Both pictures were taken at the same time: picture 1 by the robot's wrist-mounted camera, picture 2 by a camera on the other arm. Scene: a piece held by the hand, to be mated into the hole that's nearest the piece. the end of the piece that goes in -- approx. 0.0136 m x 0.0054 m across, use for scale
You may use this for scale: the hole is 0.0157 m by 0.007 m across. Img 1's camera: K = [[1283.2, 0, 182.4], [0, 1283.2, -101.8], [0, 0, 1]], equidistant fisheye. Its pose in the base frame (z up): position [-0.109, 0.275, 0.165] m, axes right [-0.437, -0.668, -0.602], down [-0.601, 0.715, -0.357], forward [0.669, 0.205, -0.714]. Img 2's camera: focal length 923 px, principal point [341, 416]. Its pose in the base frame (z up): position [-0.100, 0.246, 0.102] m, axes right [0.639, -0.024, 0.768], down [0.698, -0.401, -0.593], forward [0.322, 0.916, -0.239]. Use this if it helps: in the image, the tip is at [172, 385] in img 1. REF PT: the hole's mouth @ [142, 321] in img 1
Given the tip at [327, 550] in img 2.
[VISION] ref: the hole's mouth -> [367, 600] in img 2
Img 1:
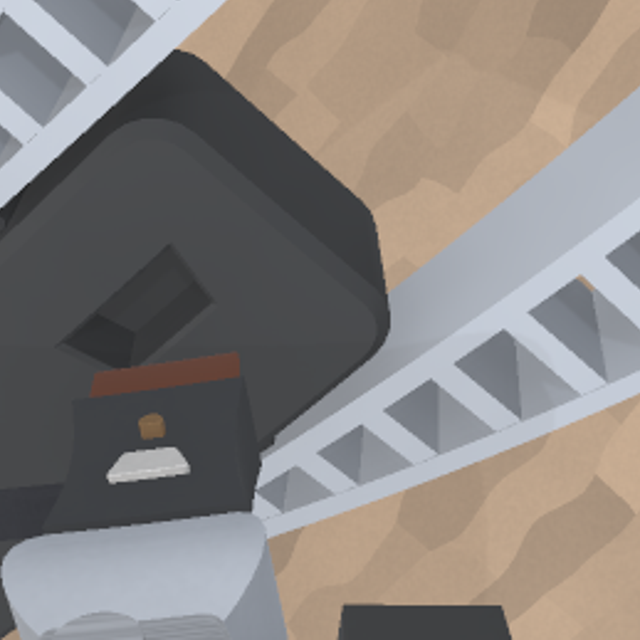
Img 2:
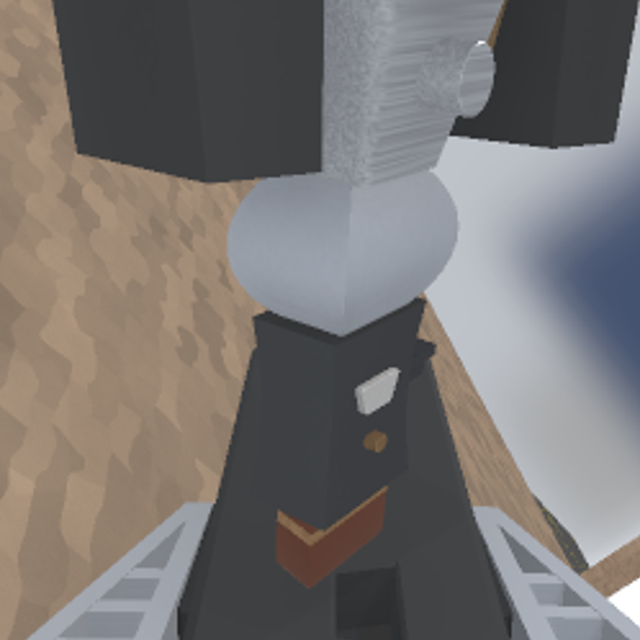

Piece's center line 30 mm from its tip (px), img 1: [154, 580]
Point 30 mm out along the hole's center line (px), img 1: [106, 518]
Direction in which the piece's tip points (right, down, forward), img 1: [0.04, -0.13, 0.99]
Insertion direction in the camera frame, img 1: [0.06, -0.22, 0.97]
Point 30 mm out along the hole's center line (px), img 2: [376, 345]
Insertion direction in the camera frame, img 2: [-0.02, 0.92, 0.40]
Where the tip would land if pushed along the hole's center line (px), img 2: [326, 600]
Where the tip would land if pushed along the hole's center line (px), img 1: [176, 348]
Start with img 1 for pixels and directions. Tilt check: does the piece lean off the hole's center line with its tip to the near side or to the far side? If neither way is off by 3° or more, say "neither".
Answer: Far side
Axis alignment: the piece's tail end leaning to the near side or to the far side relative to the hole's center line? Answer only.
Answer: Near side
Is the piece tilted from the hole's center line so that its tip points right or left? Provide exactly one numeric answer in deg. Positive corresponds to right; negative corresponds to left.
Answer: -1
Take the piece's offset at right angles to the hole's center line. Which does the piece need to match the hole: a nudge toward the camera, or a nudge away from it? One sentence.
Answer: It needs a nudge toward the camera.
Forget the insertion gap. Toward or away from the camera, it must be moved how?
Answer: Toward the camera
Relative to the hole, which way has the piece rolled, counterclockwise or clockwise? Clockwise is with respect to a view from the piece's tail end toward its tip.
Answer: Clockwise
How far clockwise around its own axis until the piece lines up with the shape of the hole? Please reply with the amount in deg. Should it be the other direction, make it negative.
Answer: -36
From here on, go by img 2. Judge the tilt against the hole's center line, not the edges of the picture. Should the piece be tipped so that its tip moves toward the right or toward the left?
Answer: Its tip should move toward the right.
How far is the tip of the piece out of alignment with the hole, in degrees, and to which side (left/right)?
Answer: 2 degrees, left
